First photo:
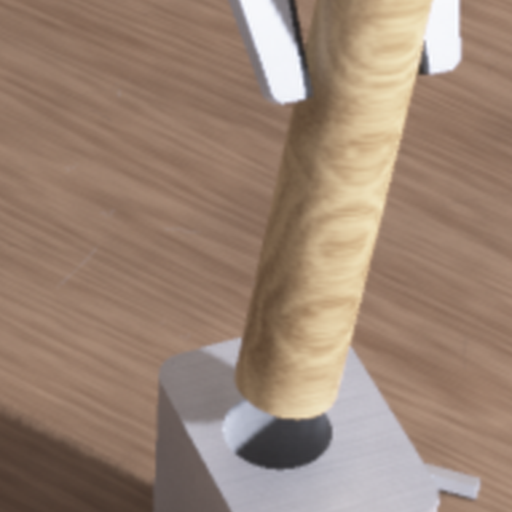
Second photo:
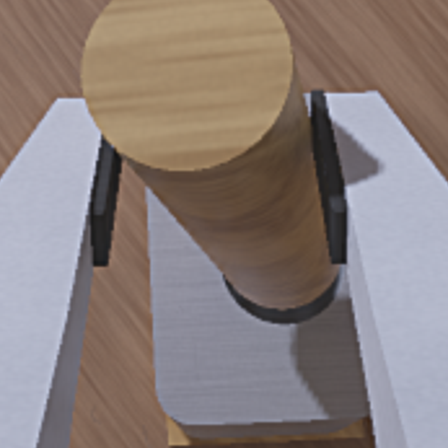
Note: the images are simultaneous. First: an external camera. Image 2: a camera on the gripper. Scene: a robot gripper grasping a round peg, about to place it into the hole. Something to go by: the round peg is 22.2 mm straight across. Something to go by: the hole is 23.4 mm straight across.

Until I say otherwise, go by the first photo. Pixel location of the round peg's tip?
(286, 382)
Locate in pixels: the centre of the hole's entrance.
(277, 430)
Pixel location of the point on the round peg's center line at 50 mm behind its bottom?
(328, 199)
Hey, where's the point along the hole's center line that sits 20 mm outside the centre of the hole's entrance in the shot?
(282, 362)
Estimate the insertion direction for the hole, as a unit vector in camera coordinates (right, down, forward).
[-0.05, 0.78, 0.63]
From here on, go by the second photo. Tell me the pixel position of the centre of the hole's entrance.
(282, 262)
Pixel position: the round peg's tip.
(280, 246)
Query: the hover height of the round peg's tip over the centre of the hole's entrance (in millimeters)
14 mm
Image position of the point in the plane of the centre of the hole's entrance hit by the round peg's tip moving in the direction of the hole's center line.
(277, 259)
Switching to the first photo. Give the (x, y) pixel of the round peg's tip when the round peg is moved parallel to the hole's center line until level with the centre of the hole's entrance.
(282, 431)
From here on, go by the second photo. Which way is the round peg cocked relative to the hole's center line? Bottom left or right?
Right
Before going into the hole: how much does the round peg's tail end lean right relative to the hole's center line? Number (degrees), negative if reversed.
-7
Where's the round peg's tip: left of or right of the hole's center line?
Left
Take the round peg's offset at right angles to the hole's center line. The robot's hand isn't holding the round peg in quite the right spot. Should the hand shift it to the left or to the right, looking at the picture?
It should shift it to the right.
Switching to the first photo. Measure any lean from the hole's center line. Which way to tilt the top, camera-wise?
Toward the camera.
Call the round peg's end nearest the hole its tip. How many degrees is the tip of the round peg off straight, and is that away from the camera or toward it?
3°, toward the camera
